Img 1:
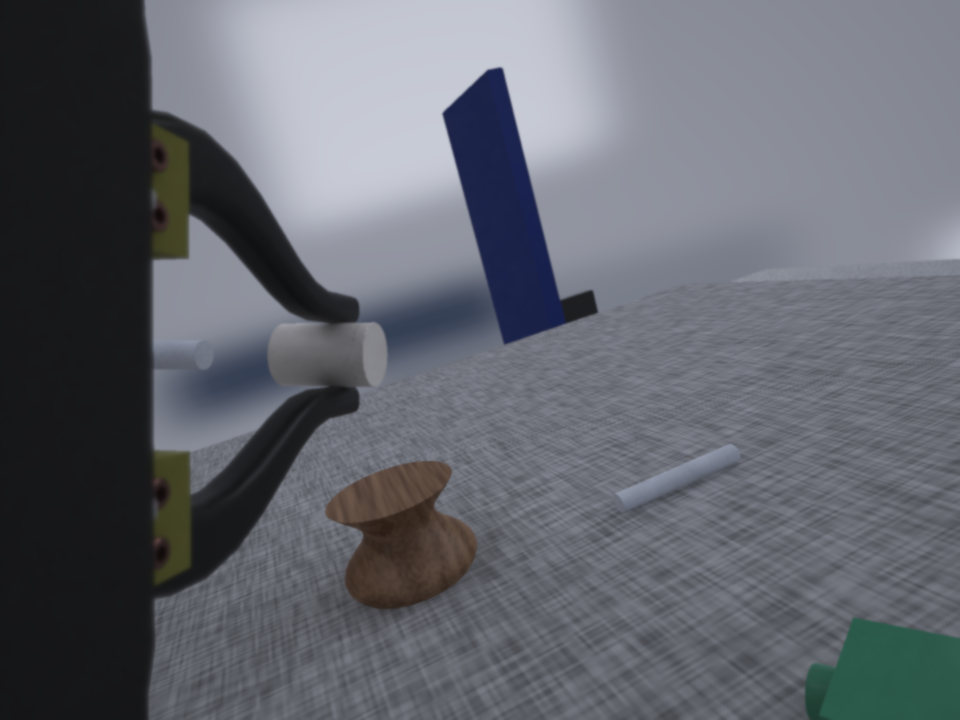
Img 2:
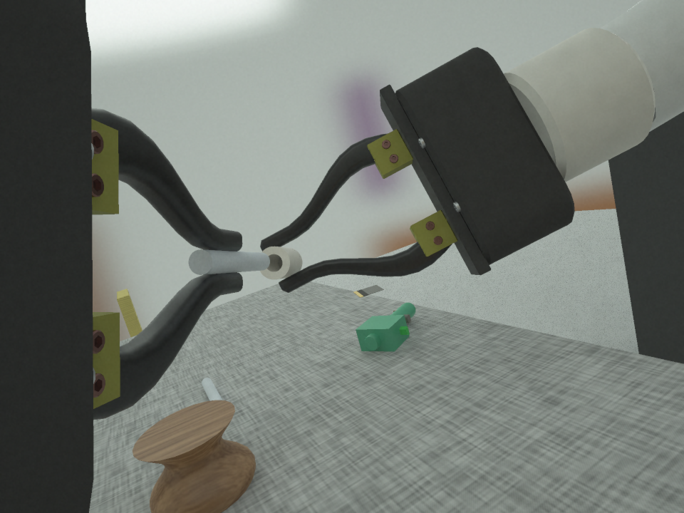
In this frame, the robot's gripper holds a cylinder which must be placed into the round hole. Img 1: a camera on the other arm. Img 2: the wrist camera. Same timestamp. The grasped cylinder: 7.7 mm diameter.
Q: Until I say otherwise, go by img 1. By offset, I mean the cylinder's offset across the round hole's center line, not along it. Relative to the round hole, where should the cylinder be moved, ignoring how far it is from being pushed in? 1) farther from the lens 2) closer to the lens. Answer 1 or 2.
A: 1
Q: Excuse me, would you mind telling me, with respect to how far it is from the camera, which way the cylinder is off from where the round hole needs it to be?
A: Too near the camera
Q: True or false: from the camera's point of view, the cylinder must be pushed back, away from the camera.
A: True
